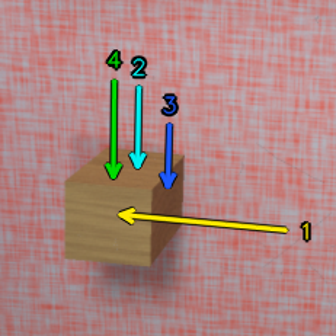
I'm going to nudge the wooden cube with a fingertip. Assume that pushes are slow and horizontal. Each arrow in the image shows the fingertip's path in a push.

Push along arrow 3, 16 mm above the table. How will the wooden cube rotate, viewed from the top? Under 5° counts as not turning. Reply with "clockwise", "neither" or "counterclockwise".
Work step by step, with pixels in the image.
The push goes from (169, 125) to (167, 186).
In the image, it goes mostly down.
The center of mass is at (127, 204).
The push's line passes right of the center of mass.
Pushing down, right of the center of mass, turns it clockwise.
Answer: clockwise
